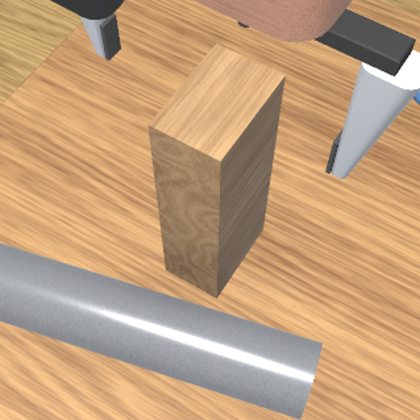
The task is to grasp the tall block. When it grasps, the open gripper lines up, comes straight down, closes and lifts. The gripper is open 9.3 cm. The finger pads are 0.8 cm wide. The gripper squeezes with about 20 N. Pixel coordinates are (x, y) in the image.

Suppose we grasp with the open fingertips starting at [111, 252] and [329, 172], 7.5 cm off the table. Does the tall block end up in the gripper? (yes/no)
no
